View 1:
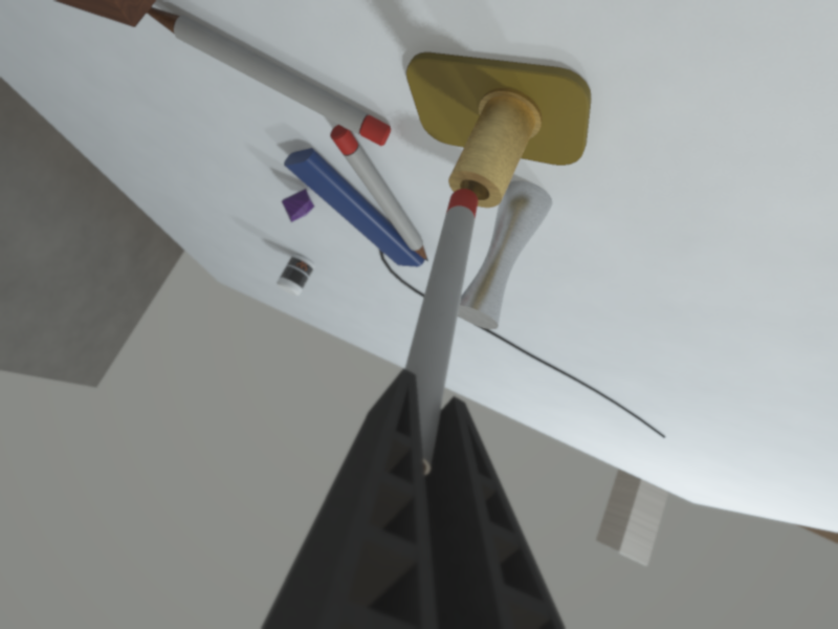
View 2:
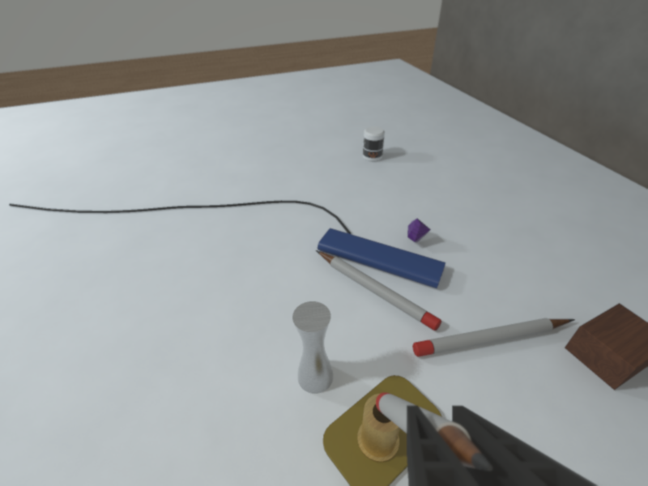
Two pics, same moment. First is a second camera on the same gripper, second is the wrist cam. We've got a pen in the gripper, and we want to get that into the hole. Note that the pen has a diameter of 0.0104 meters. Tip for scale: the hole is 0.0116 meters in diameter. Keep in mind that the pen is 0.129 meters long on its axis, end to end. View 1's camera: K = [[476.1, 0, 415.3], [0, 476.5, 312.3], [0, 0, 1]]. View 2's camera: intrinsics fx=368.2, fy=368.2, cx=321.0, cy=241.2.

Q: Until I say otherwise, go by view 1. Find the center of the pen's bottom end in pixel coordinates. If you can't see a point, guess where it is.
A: (464, 200)

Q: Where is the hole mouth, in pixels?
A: (474, 190)

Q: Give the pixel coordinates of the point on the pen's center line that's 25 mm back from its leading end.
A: (455, 239)

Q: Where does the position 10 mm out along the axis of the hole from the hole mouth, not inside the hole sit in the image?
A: (463, 212)

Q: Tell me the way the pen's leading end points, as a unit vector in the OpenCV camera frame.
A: [0.19, -0.68, 0.71]

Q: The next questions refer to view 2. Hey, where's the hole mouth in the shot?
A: (383, 412)

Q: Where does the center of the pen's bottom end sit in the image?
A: (385, 402)

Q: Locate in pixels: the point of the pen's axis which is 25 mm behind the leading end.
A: (393, 408)

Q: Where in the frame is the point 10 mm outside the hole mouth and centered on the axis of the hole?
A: (385, 403)

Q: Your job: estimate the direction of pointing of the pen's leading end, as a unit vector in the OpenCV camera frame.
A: [0.00, 0.31, 0.95]

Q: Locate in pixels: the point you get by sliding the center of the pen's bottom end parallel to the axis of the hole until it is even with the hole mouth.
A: (384, 405)

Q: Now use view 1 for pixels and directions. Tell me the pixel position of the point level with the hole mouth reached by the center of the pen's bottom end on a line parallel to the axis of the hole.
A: (468, 191)

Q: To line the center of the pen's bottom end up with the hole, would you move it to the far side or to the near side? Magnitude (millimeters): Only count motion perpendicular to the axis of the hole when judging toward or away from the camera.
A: 3 mm to the near side

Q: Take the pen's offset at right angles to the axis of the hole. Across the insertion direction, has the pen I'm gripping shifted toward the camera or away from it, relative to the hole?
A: It has shifted away from the camera.

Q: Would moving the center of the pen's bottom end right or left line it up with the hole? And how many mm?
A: 2 mm right

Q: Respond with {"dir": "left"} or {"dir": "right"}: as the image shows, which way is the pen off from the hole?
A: {"dir": "left"}

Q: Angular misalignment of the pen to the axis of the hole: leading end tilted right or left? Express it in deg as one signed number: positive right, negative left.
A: -7

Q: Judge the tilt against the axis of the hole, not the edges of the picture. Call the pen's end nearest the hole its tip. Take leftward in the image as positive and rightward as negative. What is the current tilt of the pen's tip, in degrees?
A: 7°

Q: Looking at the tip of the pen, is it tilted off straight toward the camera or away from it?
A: Away

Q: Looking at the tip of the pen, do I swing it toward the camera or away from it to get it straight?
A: Toward

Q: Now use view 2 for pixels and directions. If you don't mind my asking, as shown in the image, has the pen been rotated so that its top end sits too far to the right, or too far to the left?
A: Its top end sits 10° too far to the right.
